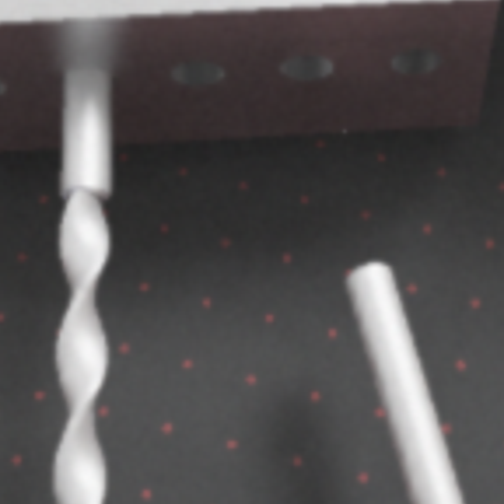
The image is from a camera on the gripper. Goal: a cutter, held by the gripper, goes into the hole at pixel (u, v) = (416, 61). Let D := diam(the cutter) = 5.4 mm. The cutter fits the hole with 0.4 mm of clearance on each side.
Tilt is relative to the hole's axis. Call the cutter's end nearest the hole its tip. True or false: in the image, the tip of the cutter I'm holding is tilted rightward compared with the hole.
False

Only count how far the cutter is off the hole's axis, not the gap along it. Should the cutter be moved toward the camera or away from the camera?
toward the camera

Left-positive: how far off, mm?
8 mm

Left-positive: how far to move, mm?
-8 mm

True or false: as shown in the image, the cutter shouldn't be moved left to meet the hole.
True
